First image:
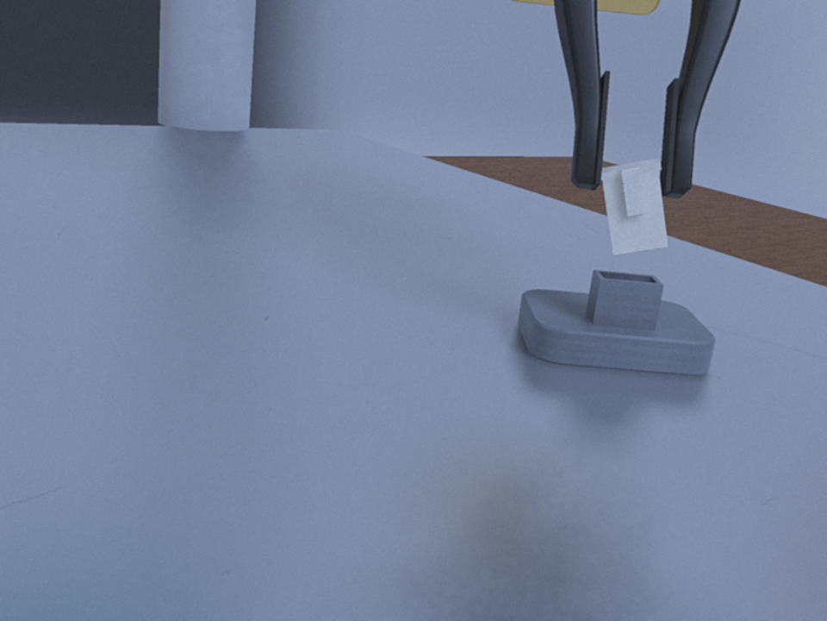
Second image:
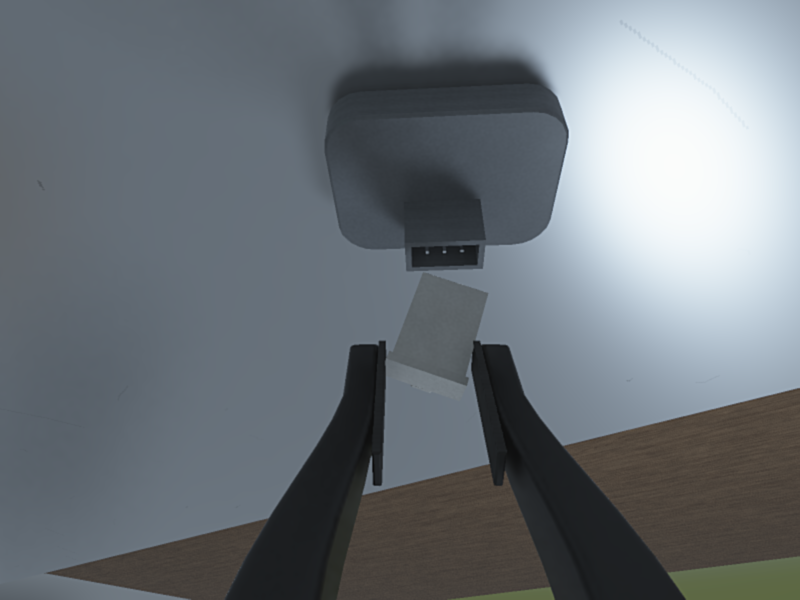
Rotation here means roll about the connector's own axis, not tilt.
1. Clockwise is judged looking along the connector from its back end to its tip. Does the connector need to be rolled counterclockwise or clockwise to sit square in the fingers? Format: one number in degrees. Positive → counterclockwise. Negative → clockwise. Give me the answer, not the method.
7

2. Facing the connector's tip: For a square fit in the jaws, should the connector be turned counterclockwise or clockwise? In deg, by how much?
7 deg clockwise

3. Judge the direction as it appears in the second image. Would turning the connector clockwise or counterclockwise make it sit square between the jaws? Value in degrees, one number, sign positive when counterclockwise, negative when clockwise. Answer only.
7
